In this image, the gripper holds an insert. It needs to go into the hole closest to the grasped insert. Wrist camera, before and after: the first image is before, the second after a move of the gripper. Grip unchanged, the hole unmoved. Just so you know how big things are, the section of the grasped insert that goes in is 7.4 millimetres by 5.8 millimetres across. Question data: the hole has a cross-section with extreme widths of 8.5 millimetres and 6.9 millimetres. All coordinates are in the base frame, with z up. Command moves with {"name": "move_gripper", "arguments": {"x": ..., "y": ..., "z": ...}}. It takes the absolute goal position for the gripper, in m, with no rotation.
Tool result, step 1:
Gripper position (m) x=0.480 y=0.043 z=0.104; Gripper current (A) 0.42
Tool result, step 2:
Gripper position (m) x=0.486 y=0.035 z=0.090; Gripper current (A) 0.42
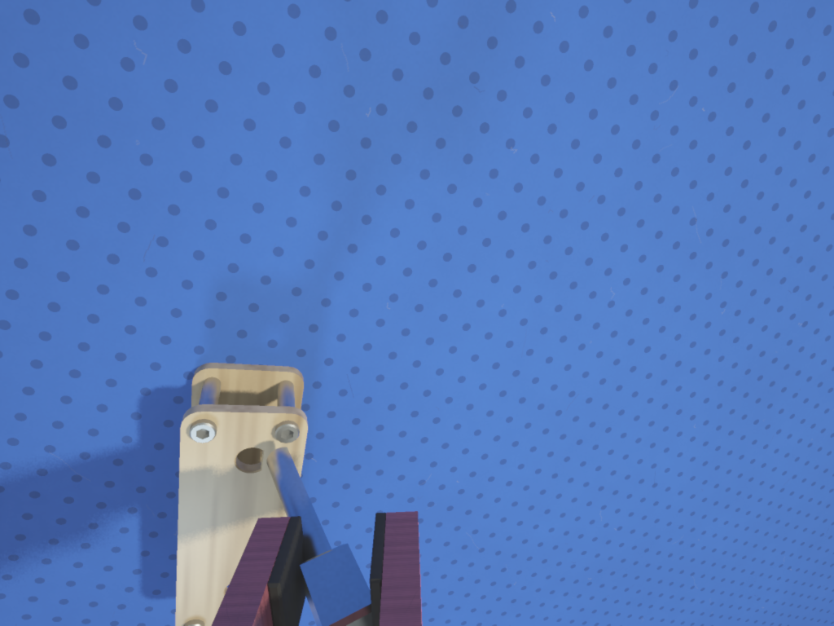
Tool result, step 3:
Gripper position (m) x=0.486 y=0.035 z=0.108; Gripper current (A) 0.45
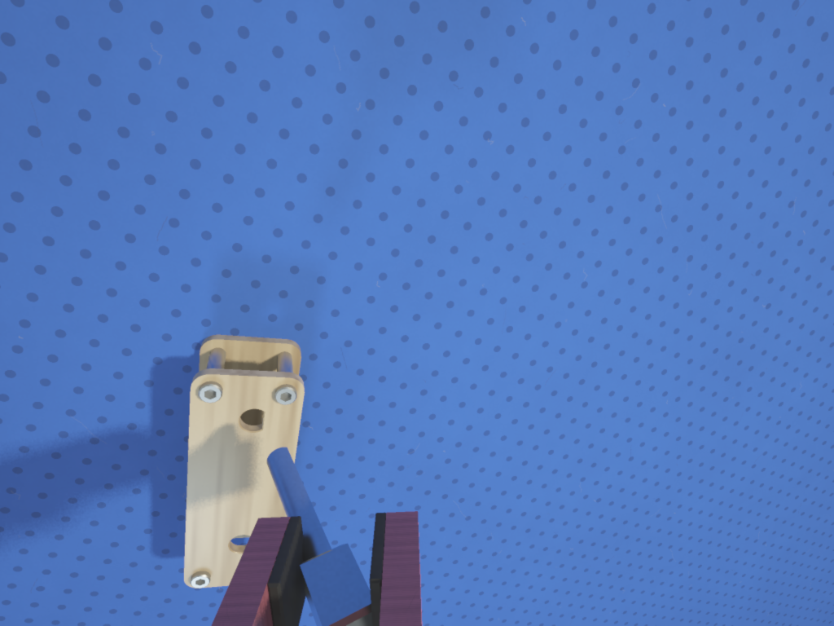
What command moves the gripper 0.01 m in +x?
{"name": "move_gripper", "arguments": {"x": 0.496, "y": 0.035, "z": 0.108}}

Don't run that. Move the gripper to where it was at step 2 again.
{"name": "move_gripper", "arguments": {"x": 0.486, "y": 0.035, "z": 0.090}}

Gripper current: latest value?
0.45 A
